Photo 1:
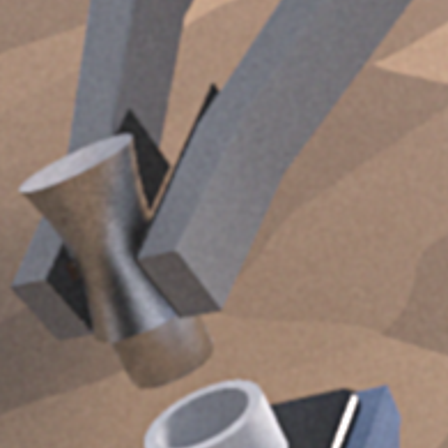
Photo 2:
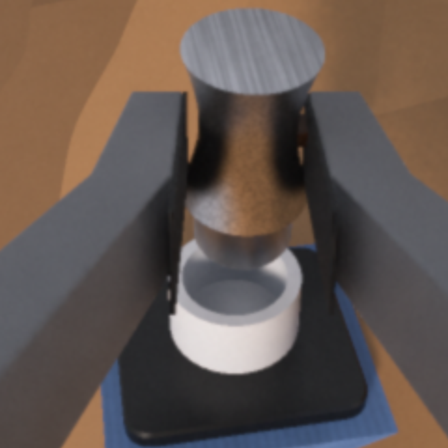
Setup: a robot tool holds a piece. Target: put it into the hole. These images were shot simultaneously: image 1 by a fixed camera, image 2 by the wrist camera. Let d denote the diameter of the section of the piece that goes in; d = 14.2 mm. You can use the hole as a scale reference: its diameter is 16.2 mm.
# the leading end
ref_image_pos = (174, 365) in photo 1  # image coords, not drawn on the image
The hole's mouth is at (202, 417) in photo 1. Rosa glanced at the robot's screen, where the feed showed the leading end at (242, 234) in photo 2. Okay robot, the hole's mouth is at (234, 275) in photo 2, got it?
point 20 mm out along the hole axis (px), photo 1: (146, 309)
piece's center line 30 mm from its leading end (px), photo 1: (86, 185)
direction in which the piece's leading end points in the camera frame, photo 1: [0.39, 0.81, 0.45]
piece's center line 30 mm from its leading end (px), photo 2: (251, 71)
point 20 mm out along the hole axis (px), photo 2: (235, 174)
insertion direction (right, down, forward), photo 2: [0.00, 0.81, 0.59]
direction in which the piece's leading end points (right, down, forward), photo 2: [-0.03, 0.76, 0.65]
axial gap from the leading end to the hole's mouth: 9 mm
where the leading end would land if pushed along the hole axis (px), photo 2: (241, 279)
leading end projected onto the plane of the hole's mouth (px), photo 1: (199, 415)

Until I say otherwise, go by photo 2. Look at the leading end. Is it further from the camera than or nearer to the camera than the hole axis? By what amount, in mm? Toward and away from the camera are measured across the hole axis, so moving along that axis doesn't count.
nearer, 1 mm

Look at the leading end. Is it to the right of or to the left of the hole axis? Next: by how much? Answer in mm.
right, 1 mm

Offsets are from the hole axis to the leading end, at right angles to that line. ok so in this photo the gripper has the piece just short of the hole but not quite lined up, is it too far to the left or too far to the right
too far to the right

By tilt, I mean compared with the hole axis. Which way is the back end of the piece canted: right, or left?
It's canted right.

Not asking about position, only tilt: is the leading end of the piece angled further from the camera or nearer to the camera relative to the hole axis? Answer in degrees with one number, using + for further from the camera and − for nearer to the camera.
4.0
